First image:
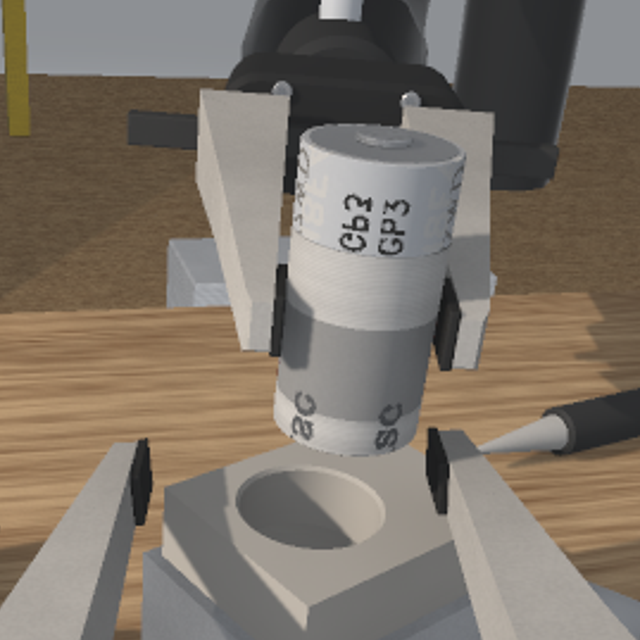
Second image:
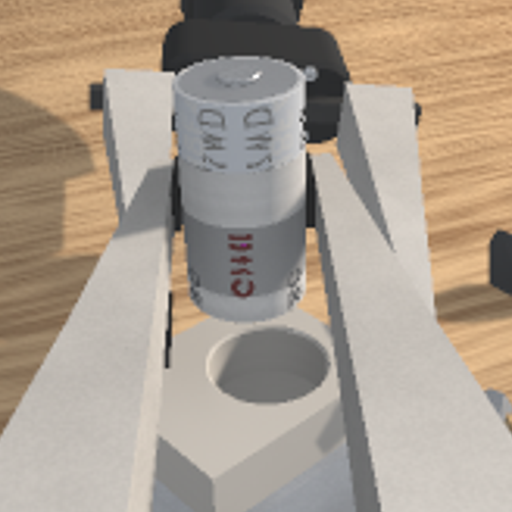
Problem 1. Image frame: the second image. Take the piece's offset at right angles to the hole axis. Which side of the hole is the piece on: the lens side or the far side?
the far side

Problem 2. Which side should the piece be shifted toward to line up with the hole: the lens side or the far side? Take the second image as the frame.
the lens side

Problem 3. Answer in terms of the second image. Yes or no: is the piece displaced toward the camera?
No

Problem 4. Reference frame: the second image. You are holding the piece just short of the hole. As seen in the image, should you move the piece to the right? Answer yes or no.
Yes
